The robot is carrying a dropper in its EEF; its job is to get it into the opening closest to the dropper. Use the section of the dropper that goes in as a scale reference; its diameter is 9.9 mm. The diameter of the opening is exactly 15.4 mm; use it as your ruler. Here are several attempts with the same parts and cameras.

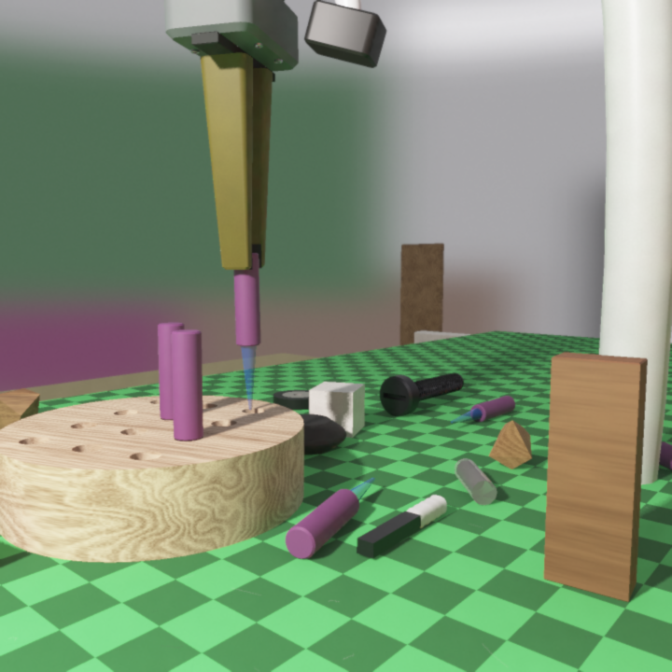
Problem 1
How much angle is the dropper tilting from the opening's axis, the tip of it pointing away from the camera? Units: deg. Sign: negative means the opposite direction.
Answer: +3

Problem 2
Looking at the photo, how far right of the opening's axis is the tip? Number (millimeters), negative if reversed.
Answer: -2.0
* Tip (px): [250, 409]
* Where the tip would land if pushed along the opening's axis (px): [250, 409]
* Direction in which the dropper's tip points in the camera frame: [0.01, 0.99, 0.15]

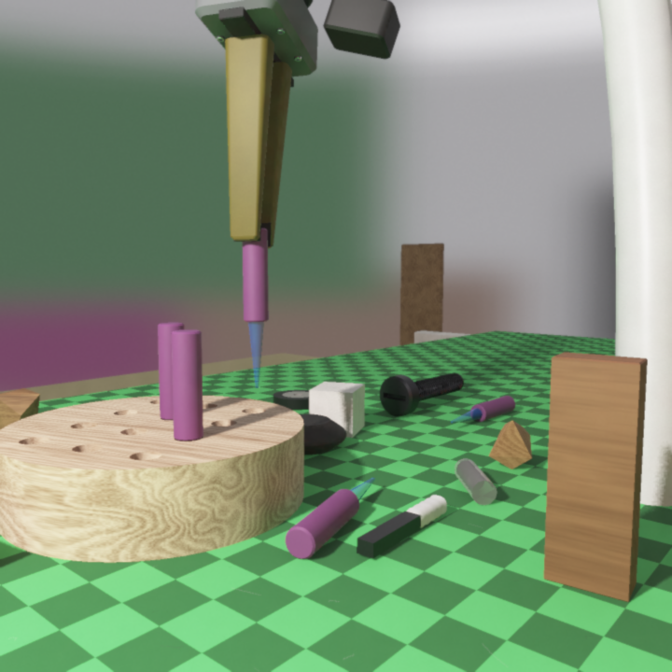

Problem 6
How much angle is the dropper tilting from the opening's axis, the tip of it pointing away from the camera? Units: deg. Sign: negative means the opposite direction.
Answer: -1

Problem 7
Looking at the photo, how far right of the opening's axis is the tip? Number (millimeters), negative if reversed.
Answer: +2.4
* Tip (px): [257, 388]
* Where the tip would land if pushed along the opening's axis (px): [257, 411]
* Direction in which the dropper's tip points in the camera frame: [0.00, 1.00, 0.08]

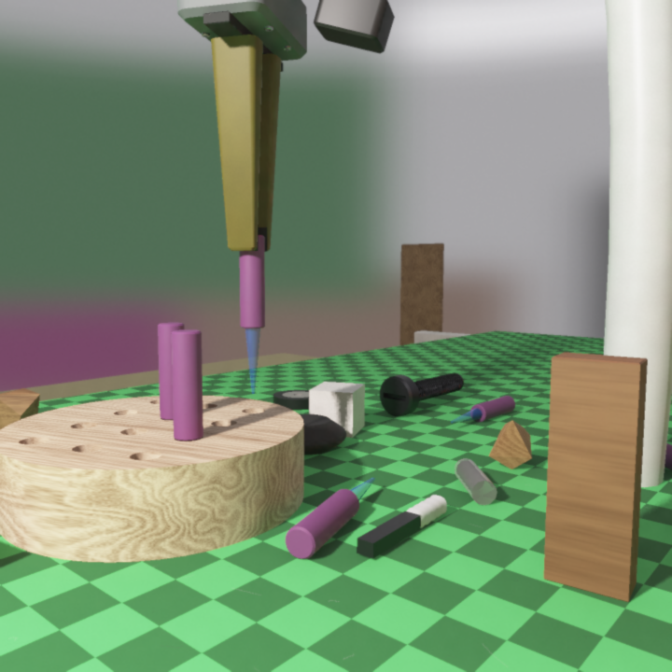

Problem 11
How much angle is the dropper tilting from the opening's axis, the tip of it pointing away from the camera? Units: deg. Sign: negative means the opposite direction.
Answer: 0

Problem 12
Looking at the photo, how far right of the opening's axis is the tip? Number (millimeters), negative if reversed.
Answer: 0.0
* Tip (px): [253, 393]
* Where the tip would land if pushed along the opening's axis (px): [253, 410]
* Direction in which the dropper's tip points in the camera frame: [0.00, 1.00, 0.10]

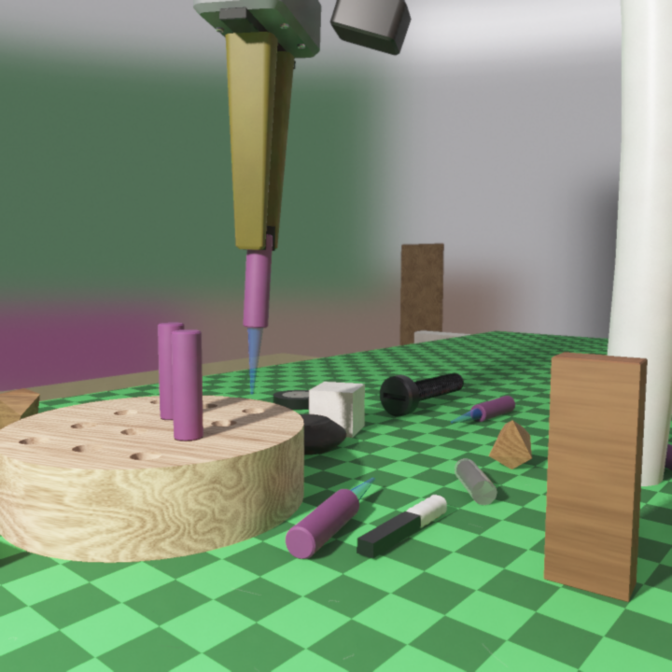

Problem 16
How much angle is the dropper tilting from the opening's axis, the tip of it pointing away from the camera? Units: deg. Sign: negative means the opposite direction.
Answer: -1

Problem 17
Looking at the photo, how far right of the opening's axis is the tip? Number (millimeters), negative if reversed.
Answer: -0.8
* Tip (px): [252, 393]
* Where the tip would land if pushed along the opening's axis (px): [252, 412]
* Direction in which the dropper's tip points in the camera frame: [-0.06, 0.99, 0.08]

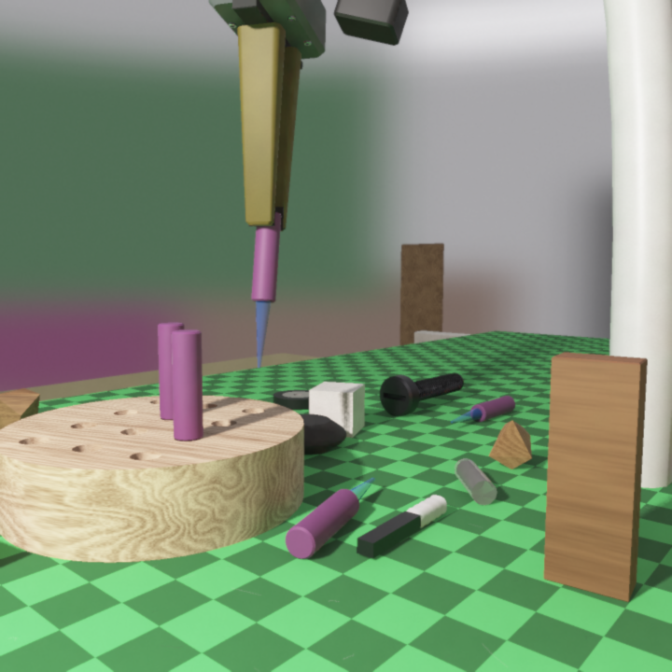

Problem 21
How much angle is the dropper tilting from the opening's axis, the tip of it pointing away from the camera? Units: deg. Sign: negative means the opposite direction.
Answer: -9

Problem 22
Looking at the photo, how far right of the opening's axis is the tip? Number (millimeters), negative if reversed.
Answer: +3.8
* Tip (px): [259, 367]
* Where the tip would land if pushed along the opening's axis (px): [259, 410]
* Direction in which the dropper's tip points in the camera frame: [-0.06, 1.00, -0.06]

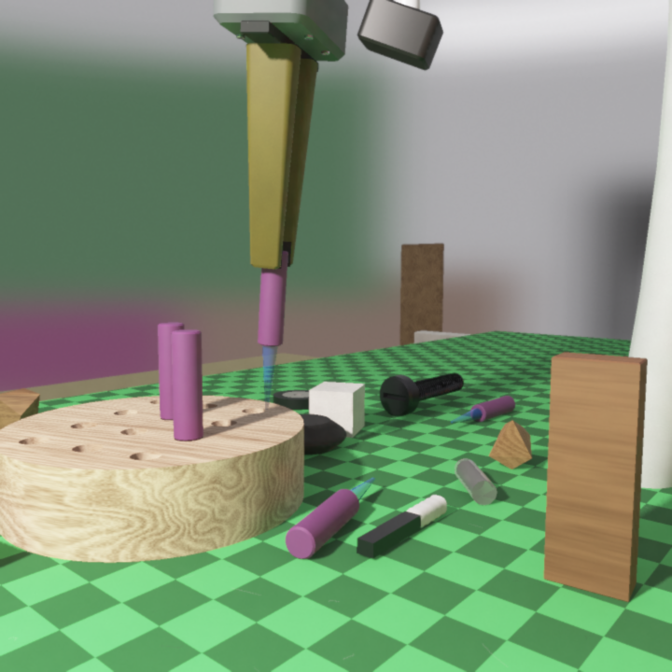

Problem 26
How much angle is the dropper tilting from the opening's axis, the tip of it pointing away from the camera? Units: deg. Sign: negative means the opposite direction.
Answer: +6

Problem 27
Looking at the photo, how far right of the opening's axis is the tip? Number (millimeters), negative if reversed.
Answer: +8.4
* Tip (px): [266, 409]
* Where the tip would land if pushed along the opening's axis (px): [266, 412]
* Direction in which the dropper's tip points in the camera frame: [-0.07, 0.98, 0.19]

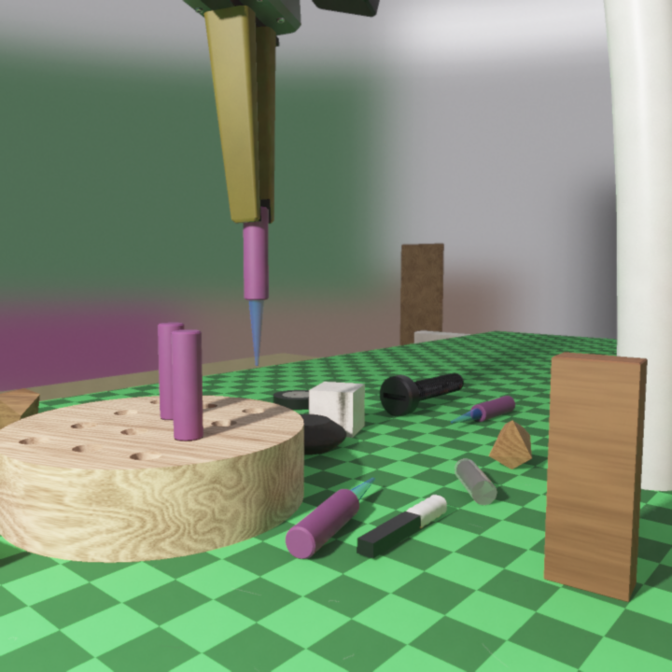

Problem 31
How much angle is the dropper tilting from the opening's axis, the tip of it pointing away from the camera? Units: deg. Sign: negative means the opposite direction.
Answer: 0

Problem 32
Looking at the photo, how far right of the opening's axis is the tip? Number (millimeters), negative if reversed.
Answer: +2.5
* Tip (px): [257, 365]
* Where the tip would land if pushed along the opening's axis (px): [257, 409]
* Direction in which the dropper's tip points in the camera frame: [0.00, 1.00, 0.10]

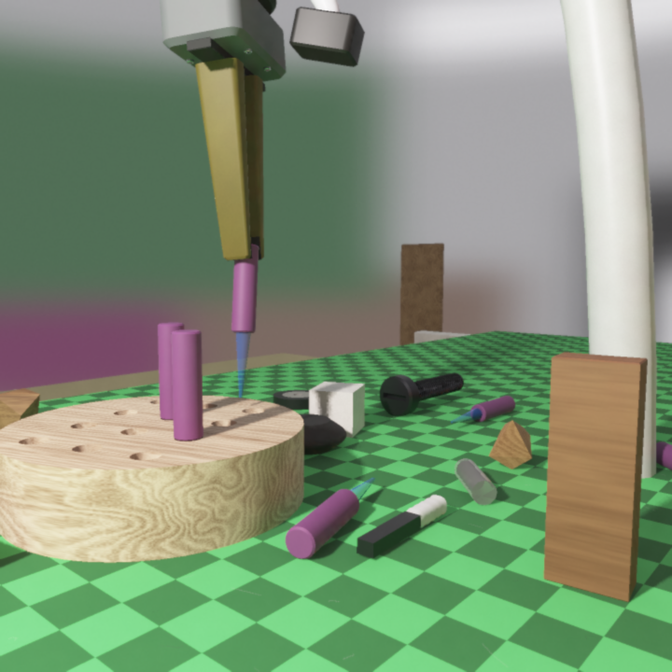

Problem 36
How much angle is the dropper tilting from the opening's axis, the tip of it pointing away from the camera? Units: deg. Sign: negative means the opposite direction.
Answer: -9

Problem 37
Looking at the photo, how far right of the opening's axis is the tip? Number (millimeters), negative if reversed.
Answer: -8.4
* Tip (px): [240, 397]
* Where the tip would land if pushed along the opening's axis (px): [240, 408]
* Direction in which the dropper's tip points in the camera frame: [-0.03, 1.00, -0.06]
